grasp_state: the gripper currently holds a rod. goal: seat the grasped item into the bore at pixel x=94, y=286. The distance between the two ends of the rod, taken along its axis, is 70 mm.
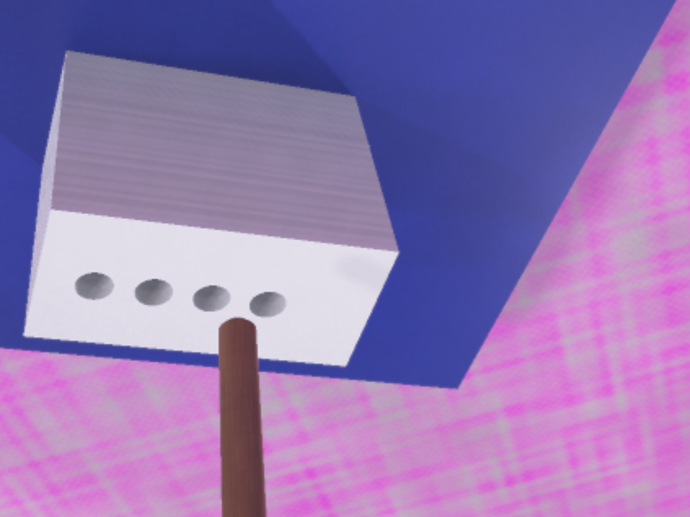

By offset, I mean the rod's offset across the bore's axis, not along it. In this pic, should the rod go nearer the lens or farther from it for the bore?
Farther

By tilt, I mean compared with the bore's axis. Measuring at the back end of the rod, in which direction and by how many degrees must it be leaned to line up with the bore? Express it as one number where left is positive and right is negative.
-3°

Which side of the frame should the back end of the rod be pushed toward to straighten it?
Right

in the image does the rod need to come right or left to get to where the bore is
left

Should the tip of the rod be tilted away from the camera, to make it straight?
Yes

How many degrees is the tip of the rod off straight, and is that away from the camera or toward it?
2°, toward the camera
